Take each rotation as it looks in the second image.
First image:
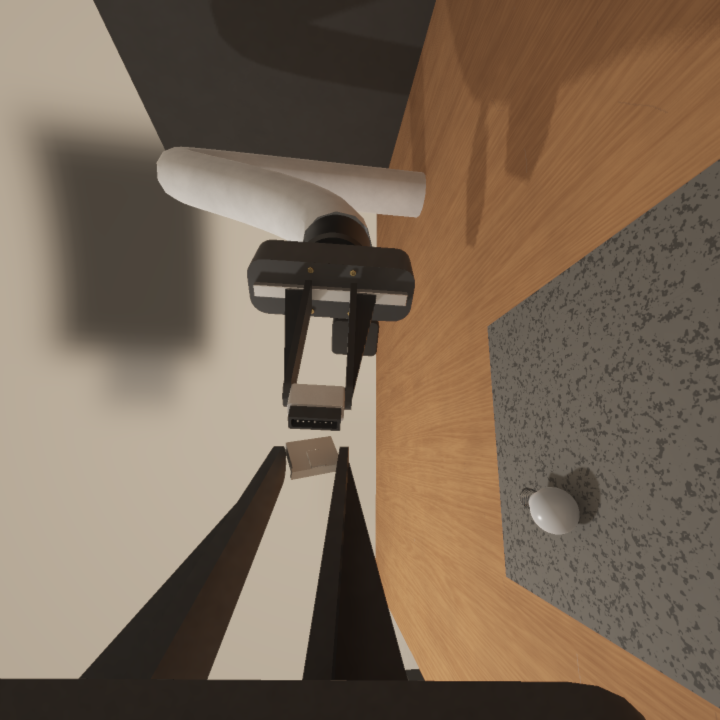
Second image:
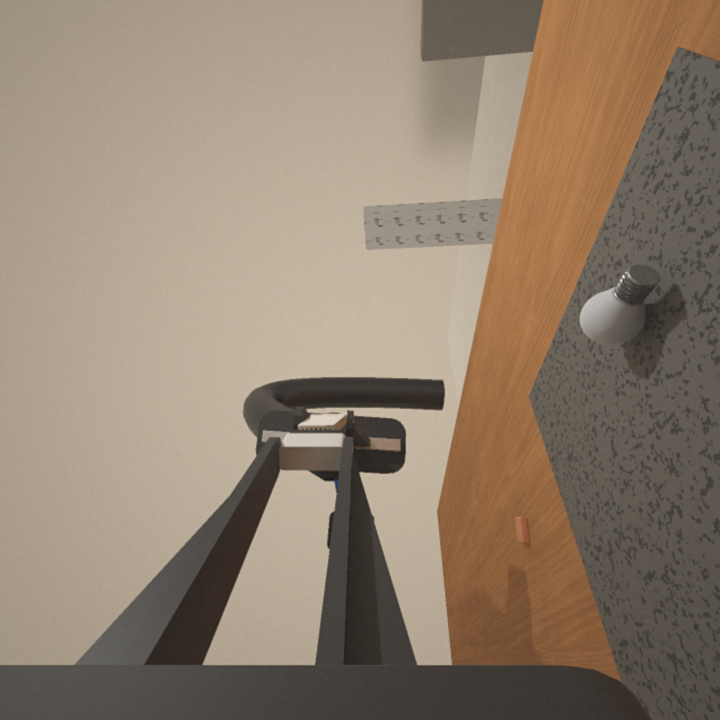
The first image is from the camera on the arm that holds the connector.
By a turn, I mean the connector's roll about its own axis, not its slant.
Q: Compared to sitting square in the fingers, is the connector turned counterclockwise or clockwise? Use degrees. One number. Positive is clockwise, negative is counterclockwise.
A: -14
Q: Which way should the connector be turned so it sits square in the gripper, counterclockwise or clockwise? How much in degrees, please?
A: Clockwise, 14 degrees
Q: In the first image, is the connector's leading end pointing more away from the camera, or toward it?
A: Away
